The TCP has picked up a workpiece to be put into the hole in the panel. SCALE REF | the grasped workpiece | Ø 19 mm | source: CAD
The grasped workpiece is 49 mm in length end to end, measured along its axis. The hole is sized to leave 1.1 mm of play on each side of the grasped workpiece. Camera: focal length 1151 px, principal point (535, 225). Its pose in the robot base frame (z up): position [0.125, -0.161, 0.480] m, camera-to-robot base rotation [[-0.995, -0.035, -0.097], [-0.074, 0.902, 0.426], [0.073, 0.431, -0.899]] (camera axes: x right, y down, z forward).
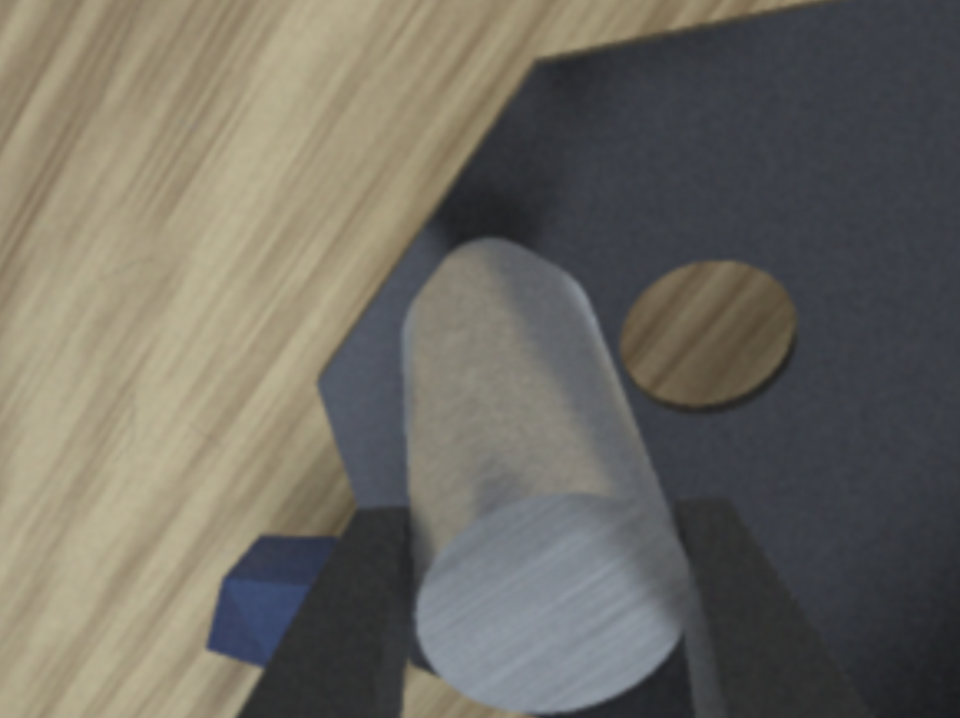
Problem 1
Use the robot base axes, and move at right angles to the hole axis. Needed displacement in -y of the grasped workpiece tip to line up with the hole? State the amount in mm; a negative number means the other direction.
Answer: -9.9
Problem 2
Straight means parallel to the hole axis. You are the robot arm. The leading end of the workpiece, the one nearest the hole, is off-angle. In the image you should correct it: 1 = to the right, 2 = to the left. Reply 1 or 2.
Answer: 1
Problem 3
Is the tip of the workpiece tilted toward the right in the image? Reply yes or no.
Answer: no
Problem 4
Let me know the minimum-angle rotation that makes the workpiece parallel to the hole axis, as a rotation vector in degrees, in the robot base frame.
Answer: [-2, 3, 0]
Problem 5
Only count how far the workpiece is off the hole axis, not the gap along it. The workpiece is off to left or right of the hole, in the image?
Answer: Left
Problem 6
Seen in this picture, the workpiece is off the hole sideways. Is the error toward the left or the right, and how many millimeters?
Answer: Toward the left, 22.6 mm
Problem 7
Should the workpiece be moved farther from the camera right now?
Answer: Yes
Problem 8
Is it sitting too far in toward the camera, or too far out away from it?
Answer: Too far in toward the camera
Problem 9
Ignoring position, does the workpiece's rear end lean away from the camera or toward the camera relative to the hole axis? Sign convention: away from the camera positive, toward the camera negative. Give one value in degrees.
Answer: -1
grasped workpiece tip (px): (488, 288)
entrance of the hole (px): (709, 340)
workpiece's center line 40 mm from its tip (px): (539, 527)
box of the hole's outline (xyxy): [621, 261, 798, 415]
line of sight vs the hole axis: 34°
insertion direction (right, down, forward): [-0.07, -0.43, 0.90]
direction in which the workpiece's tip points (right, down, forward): [-0.13, -0.40, 0.91]
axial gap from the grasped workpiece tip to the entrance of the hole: 7.1 mm
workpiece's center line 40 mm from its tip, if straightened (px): (507, 544)
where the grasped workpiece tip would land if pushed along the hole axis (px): (486, 258)
